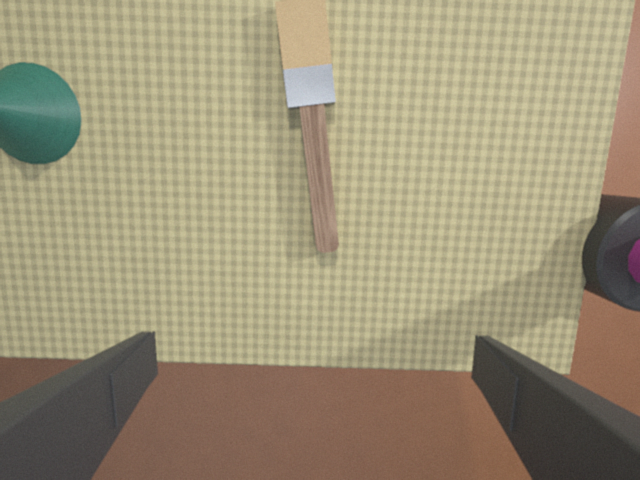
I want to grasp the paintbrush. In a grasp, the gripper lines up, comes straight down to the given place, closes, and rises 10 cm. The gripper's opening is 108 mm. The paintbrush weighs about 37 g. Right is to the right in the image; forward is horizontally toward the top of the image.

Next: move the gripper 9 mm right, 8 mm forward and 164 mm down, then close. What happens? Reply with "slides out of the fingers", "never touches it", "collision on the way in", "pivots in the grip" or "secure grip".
never touches it
